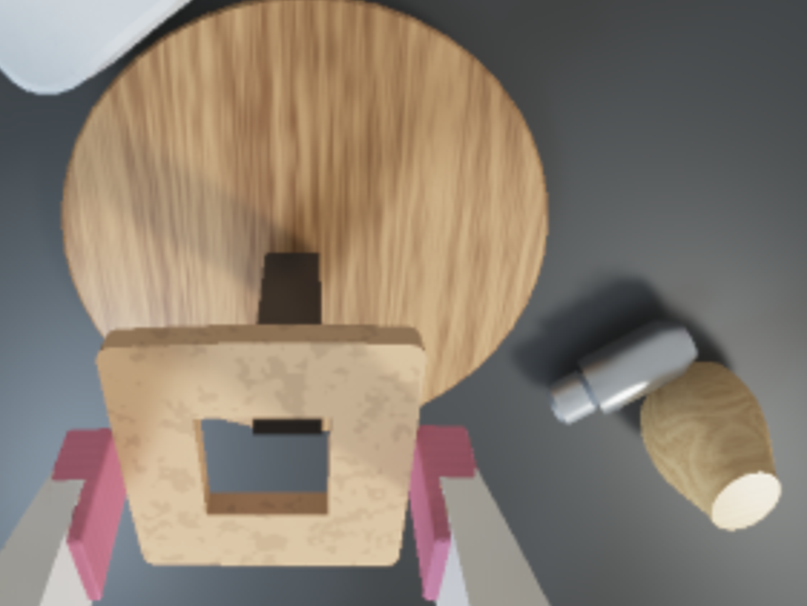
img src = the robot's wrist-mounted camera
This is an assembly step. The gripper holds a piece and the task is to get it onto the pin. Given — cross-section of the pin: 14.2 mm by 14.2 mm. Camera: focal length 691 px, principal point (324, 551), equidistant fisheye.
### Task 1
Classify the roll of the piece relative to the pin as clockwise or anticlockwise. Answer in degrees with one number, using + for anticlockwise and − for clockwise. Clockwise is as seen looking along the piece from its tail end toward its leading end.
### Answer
0.0

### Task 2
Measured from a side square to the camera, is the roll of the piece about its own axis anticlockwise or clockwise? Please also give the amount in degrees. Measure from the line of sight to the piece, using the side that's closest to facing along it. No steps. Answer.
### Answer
anticlockwise, 5.6°

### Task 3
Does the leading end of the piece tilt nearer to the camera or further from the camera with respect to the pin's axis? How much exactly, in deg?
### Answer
0.0°

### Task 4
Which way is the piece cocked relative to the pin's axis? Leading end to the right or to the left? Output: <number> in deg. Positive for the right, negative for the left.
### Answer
0.4

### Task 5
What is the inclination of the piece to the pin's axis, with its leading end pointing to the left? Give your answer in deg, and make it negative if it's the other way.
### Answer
-0.4
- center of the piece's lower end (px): (266, 447)
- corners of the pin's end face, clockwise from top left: (249, 378), (324, 377), (322, 435), (253, 435)
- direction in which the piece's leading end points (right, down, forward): [-0.01, -0.75, 0.66]
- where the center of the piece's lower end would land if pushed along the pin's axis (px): (268, 413)
